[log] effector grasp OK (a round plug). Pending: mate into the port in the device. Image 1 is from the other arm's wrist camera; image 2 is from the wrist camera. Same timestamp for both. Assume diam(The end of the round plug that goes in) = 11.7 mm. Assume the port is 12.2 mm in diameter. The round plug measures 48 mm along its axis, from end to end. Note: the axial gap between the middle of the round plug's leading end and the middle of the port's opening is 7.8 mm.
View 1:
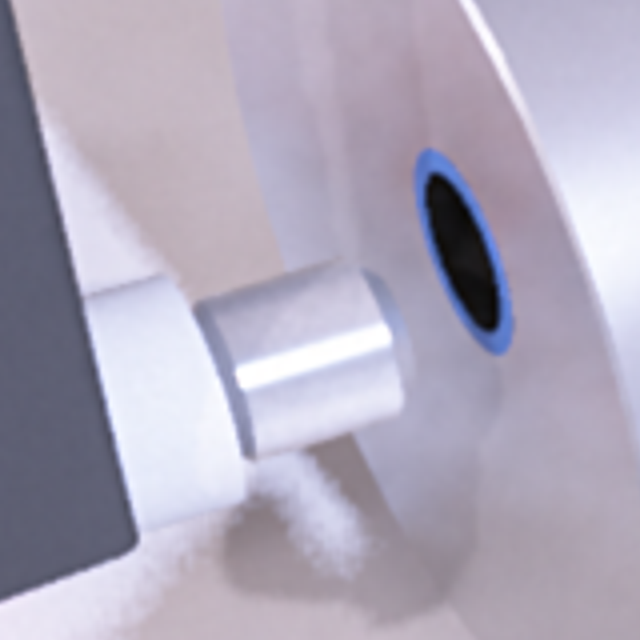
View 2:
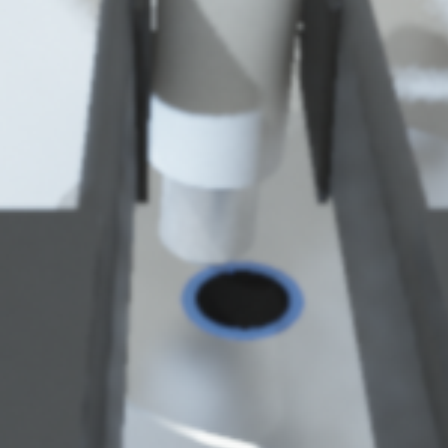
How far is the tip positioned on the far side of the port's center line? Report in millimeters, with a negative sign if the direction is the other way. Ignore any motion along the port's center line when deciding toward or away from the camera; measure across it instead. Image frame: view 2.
0.4
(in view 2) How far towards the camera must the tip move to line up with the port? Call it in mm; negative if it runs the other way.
0.4
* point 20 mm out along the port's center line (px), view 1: (201, 344)
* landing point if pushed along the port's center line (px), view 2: (205, 296)
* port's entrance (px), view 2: (242, 299)
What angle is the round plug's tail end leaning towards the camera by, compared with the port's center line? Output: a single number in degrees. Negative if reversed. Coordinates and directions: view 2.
0.1
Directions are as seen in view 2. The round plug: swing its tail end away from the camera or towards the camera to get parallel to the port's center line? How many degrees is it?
away, 0.1°
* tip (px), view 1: (392, 330)
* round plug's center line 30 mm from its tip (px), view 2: (225, 29)
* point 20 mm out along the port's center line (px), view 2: (246, 164)
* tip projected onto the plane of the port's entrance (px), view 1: (493, 294)
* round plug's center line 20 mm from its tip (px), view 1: (114, 415)
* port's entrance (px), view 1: (463, 253)
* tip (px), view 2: (206, 245)
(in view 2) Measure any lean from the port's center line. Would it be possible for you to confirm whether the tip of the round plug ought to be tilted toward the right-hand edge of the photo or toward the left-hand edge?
It ought to be tilted toward the right-hand edge.
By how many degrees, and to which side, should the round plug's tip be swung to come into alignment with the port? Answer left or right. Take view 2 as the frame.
3.6 degrees, right
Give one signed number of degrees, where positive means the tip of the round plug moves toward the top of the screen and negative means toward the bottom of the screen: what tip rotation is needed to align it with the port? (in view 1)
2.5
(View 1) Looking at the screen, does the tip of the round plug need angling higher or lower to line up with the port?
Higher
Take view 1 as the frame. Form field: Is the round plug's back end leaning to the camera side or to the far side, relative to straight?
The back end leans 2.6° to the far side.
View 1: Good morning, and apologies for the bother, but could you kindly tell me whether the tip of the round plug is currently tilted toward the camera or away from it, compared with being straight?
Toward
